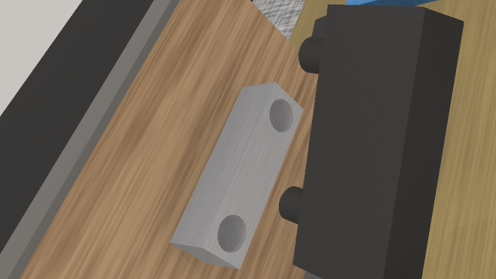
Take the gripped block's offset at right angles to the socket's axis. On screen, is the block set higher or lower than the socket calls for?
higher

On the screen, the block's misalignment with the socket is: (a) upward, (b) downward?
(a) upward

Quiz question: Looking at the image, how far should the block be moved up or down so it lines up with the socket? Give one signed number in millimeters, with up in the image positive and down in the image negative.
-10.3 mm

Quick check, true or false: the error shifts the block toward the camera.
True

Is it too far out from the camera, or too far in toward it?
Too far in toward the camera, 3.4 mm.

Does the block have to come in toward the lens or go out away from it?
out

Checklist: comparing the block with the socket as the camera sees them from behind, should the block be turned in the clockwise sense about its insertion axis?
Yes

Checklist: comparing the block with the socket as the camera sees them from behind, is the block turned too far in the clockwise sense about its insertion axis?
No

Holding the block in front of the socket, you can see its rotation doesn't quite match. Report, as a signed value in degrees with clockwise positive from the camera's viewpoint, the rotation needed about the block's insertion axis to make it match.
+32 degrees

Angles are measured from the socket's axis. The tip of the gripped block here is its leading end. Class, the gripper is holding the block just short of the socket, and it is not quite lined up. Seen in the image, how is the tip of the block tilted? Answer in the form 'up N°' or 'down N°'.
up 13°
